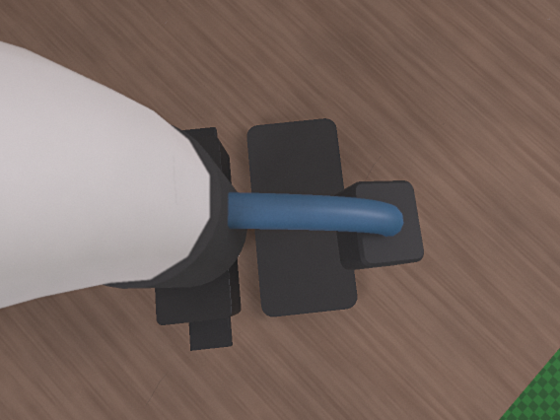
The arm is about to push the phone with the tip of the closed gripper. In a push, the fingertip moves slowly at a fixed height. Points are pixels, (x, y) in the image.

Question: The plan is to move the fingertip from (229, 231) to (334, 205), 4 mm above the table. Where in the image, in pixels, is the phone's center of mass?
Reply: (300, 214)

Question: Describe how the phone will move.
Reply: It slides along with almost no turn.
